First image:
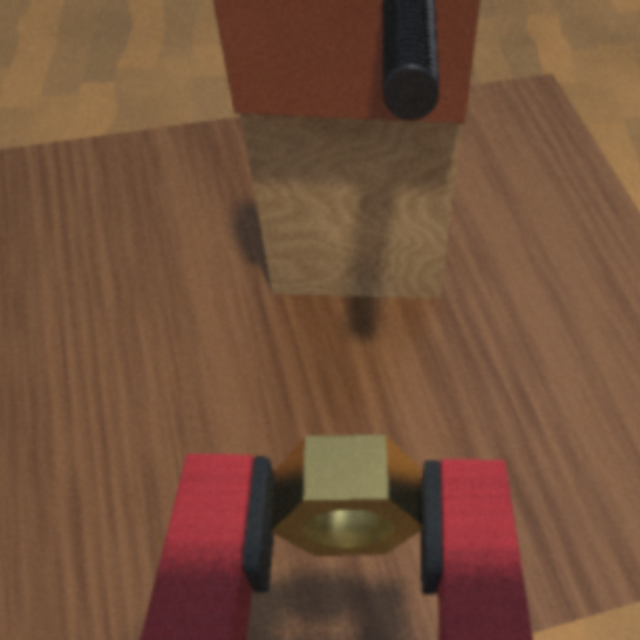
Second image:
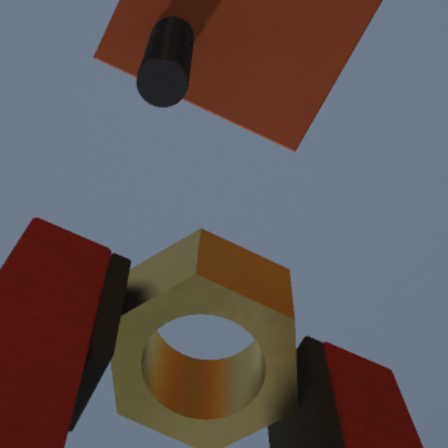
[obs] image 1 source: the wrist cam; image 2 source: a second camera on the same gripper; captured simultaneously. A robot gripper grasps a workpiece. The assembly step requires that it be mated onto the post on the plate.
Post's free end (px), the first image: (411,94)
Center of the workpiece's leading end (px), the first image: (347,468)
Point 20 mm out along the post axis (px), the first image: (412,160)
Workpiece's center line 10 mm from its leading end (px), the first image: (348,528)
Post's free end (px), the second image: (162,83)
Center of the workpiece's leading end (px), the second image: (207,312)
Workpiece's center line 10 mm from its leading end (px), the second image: (203,367)
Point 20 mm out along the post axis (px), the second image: (155,114)
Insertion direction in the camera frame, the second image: [0.03, -0.34, 0.94]
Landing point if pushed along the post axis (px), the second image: (212,88)
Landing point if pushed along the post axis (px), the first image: (359,110)
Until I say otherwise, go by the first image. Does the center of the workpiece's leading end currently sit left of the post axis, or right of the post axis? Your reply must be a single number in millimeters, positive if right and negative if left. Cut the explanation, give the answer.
-10.5
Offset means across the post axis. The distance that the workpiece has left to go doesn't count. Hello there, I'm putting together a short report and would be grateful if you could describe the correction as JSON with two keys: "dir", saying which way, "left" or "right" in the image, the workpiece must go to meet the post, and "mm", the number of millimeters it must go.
{"dir": "right", "mm": 10.5}
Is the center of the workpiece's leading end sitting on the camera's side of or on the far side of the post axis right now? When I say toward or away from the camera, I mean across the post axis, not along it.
Far side
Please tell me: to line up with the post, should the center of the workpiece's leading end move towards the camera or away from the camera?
Towards
